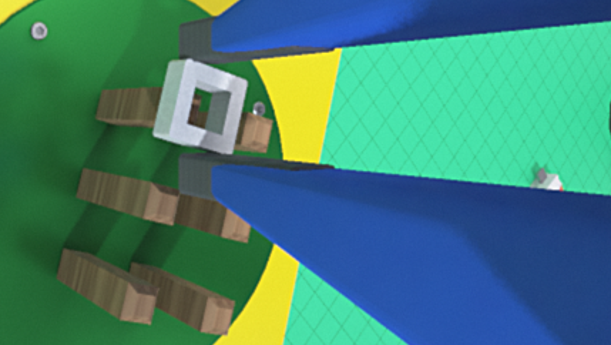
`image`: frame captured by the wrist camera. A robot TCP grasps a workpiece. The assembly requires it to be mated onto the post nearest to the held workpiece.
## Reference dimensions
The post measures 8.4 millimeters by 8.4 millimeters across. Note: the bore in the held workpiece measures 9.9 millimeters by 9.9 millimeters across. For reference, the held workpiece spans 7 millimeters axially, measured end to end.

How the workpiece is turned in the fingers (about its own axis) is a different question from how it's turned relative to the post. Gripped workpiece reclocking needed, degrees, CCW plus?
+15°
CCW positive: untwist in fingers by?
+15°
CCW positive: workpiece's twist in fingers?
-15°
